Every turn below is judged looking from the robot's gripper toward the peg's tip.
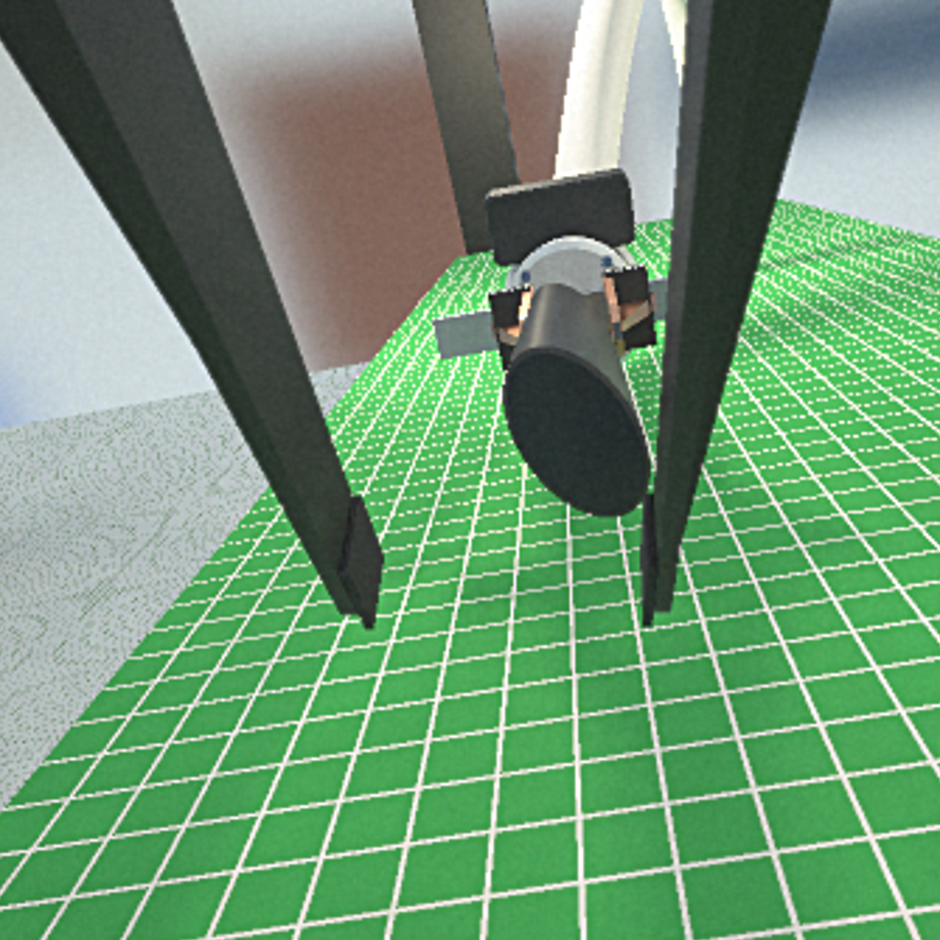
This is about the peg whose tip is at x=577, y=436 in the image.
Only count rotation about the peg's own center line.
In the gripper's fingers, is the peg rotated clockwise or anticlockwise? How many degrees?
25 degrees clockwise
